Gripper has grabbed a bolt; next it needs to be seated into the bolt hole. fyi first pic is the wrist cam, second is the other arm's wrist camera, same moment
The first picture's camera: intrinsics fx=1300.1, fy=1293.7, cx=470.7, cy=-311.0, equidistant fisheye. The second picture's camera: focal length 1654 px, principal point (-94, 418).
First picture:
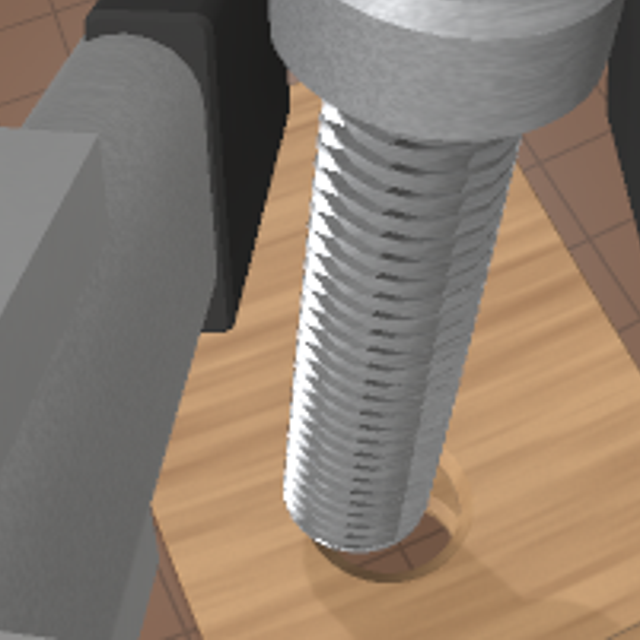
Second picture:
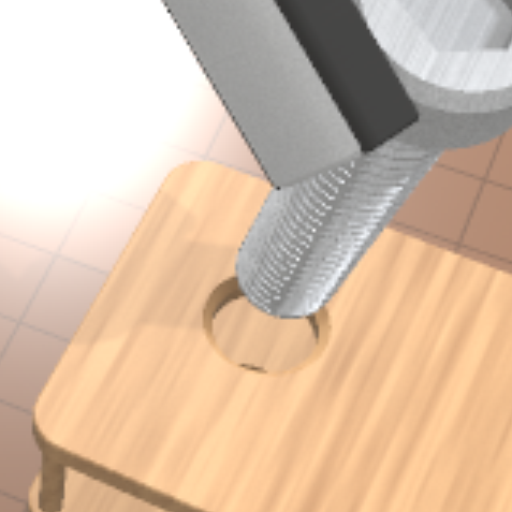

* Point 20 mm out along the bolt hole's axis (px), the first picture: (382, 469)
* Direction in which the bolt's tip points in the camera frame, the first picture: [-0.14, 0.89, 0.43]
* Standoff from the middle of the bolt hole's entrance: 11.6 mm
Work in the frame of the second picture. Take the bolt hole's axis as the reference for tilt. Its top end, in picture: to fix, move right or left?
left
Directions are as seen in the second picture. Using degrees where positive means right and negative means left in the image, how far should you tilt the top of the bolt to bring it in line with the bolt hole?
-7°
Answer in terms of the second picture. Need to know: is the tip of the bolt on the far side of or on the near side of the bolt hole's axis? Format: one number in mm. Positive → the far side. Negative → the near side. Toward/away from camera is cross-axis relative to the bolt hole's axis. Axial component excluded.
4.2
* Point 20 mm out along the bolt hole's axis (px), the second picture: (283, 261)
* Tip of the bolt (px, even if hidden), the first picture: (354, 494)
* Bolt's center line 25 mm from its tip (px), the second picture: (318, 221)
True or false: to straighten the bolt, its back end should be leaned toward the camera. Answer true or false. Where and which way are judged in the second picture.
false
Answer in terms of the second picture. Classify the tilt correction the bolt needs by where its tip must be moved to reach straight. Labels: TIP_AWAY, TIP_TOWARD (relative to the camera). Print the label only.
TIP_TOWARD
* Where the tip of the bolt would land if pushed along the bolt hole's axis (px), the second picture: (276, 306)
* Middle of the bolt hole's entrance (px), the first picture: (388, 505)
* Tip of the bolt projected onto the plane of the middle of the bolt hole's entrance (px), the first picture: (359, 514)
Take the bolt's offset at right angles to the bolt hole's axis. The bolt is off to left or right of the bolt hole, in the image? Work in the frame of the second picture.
Right
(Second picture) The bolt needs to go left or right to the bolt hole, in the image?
Left
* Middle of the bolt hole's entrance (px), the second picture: (266, 322)
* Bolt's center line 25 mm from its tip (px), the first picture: (371, 402)
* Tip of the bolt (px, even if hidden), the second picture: (286, 271)
